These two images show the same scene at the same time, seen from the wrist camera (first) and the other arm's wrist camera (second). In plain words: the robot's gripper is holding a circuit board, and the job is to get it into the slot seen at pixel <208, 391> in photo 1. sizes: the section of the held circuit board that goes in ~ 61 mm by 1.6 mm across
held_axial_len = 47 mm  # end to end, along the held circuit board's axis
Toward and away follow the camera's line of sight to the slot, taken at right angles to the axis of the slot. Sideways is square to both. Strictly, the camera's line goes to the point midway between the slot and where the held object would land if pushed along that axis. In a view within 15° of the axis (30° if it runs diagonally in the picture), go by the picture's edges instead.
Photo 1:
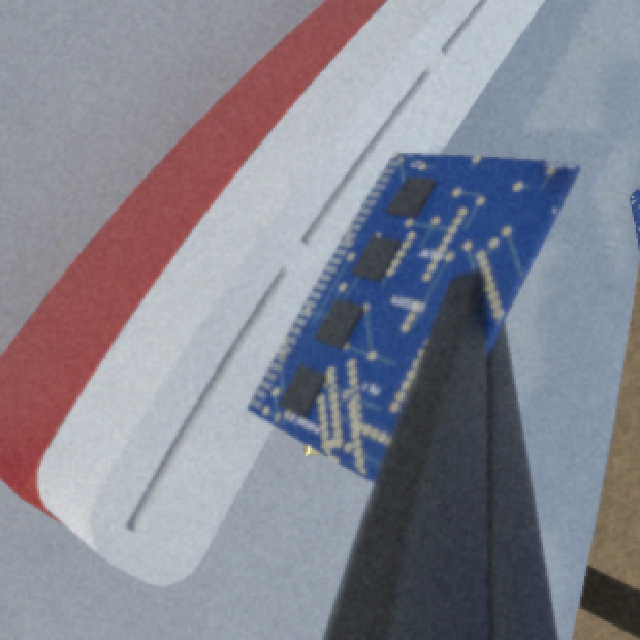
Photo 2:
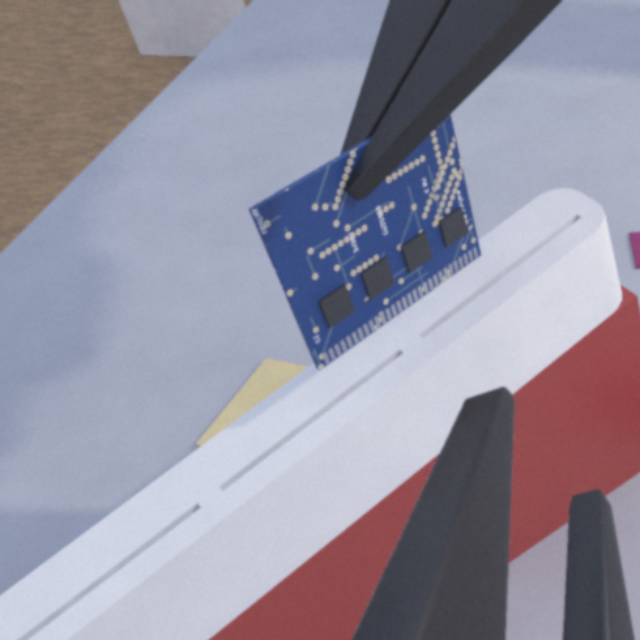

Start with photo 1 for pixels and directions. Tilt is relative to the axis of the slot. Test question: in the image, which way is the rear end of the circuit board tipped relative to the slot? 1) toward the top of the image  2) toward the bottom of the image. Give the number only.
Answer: 2
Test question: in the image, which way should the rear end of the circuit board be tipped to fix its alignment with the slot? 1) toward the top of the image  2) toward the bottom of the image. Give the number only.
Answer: 1
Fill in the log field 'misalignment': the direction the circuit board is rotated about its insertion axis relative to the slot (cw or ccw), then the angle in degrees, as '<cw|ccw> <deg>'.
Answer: ccw 9.2
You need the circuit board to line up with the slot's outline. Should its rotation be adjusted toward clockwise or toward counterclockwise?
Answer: It should be adjusted toward clockwise.
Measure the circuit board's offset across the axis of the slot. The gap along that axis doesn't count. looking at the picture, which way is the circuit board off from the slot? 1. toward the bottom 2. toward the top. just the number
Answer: 2
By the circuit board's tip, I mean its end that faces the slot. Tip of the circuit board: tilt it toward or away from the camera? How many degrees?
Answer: Toward, 2.4°
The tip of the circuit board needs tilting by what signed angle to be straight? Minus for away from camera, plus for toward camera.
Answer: +2.4°
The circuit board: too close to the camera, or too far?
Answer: Too far
